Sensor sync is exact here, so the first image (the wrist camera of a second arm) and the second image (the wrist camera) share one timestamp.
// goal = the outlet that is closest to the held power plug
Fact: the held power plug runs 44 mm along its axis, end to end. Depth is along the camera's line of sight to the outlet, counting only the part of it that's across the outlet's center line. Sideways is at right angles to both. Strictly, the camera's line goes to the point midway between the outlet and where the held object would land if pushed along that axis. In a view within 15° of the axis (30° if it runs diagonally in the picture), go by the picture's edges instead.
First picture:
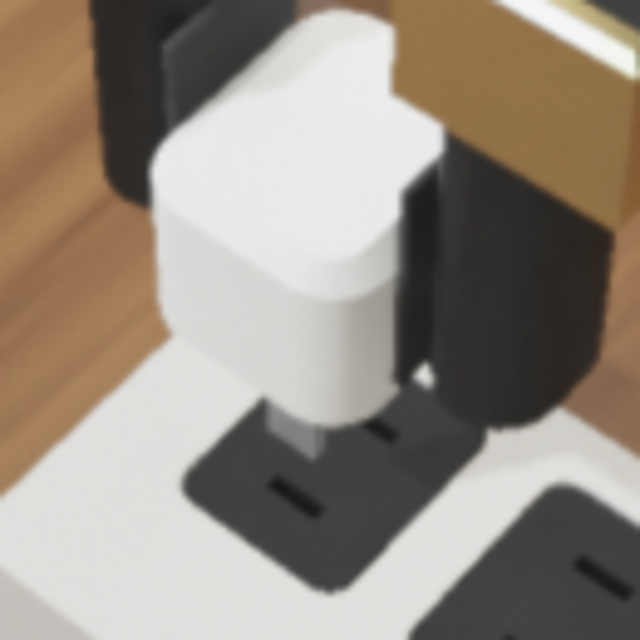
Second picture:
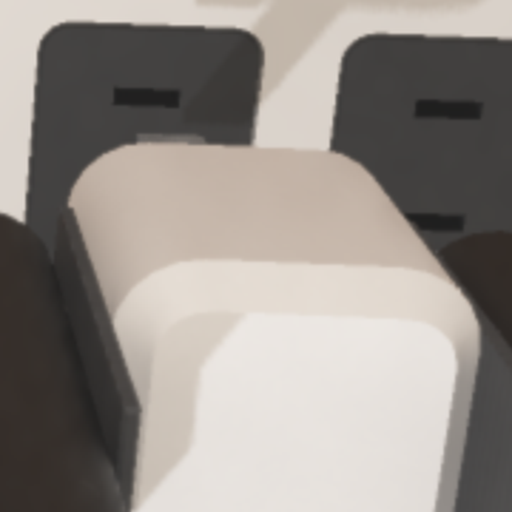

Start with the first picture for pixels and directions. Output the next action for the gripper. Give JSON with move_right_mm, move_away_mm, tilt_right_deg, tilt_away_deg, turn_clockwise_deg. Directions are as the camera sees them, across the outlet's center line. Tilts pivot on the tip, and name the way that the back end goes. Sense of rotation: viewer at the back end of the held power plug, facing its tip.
{"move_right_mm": 0.0, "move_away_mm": 0.1, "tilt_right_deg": 0, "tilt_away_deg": 0, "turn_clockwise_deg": 0}
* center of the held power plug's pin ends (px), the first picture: (334, 403)
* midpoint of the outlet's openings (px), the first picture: (334, 459)
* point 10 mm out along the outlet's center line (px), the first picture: (334, 406)
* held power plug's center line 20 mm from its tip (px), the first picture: (335, 289)
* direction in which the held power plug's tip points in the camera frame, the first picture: [0.08, 0.63, 0.78]
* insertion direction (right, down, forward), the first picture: [0.08, 0.63, 0.77]
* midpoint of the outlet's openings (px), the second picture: (141, 154)
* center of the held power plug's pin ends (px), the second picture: (161, 200)
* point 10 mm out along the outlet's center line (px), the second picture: (160, 196)
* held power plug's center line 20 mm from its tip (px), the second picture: (209, 303)
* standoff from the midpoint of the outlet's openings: 11 mm
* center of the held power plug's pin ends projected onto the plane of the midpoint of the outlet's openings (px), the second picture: (141, 154)
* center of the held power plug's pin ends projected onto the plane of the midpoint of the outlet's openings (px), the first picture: (333, 460)
